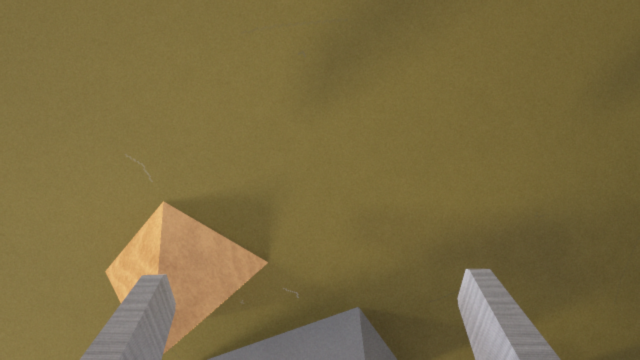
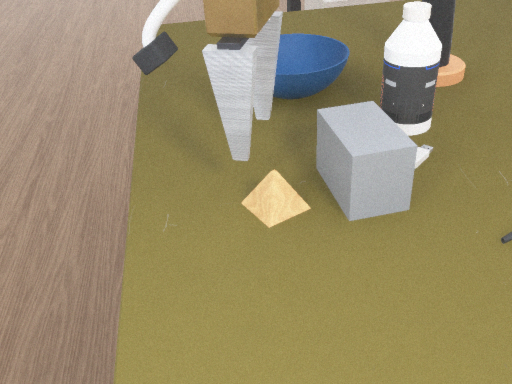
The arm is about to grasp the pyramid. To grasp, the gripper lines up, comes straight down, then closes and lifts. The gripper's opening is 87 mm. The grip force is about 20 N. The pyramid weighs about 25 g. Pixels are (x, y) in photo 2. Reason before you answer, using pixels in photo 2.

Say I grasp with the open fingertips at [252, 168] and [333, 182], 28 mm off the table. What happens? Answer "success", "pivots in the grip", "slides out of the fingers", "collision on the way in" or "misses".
Way in: a finger hits the block at [339, 139].
Answer: collision on the way in
